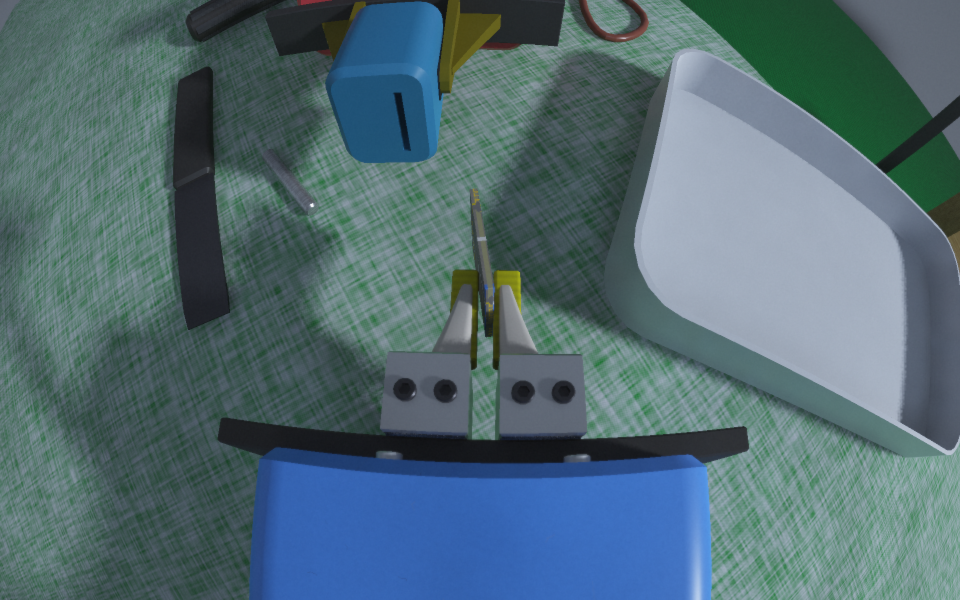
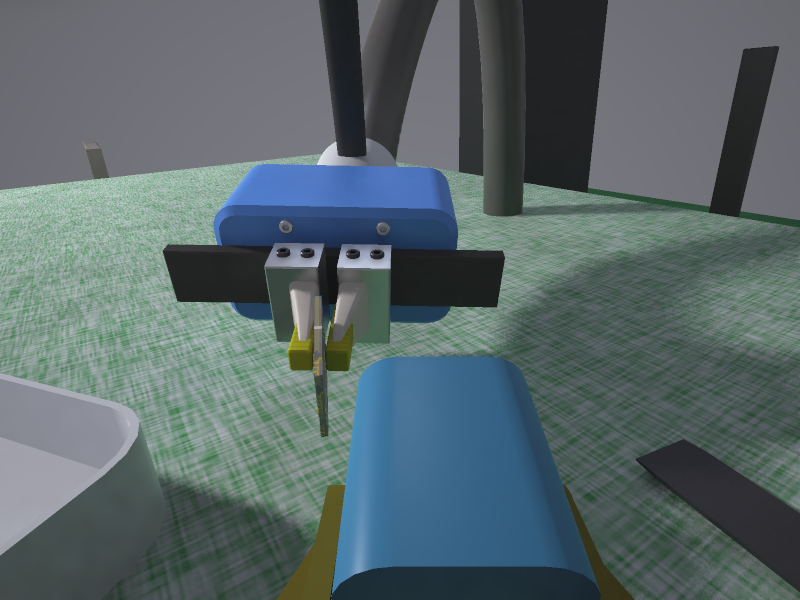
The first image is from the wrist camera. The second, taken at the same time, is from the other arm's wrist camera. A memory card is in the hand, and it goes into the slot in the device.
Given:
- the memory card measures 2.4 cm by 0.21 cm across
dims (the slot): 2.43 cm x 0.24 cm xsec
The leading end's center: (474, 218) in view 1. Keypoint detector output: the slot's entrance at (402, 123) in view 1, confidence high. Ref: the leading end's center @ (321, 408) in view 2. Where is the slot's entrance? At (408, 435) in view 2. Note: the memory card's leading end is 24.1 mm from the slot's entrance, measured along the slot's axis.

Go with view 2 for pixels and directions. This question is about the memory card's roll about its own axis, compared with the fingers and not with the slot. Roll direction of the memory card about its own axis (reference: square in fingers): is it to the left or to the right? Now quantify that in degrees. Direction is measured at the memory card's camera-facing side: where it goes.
Right, 1°
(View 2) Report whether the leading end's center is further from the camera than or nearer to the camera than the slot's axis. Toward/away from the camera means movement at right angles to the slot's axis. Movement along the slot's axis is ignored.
Further
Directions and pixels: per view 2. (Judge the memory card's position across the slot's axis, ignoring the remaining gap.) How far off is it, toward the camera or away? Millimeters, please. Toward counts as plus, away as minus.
-17.2 mm
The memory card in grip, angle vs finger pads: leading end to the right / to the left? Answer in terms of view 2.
Right
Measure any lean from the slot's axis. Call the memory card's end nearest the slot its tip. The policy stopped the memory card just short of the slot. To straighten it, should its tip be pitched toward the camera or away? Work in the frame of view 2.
Its tip should be pitched toward the camera.
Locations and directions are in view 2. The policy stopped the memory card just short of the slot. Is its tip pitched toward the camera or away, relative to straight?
Its tip is pitched away from the camera.
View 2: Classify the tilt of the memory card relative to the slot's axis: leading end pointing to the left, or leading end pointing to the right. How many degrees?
Right, 9°
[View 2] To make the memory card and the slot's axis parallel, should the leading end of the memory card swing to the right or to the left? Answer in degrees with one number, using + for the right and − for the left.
-9
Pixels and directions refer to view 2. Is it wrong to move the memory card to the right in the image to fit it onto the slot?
No
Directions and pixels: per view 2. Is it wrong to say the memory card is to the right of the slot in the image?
Yes
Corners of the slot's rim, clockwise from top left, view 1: (392, 92), (401, 92), (411, 151), (403, 151)
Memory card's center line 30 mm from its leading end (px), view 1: (488, 308)
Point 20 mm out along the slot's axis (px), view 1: (392, 174)
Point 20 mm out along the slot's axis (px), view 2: (407, 372)
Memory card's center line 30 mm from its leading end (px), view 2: (320, 330)
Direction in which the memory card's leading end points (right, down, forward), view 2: [0.14, 0.62, -0.78]
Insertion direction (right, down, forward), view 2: [0.00, 0.49, -0.87]
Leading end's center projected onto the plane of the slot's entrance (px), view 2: (305, 486)
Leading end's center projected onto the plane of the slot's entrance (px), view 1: (476, 156)
